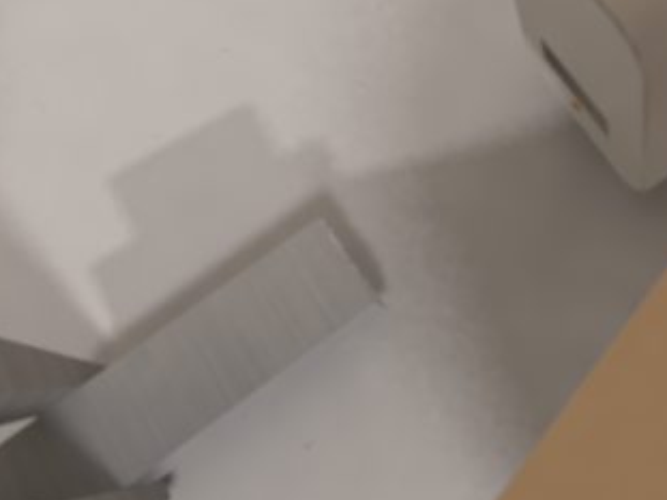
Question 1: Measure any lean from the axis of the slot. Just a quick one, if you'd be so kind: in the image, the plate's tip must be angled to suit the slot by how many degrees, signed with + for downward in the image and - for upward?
+3°

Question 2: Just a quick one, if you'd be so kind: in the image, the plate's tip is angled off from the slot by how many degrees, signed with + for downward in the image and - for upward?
-3°

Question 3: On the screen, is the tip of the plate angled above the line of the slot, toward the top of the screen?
Yes

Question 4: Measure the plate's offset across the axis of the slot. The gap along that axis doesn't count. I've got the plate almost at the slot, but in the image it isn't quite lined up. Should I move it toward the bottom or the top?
top

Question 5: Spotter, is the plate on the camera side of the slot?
No

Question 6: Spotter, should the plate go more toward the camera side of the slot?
Yes
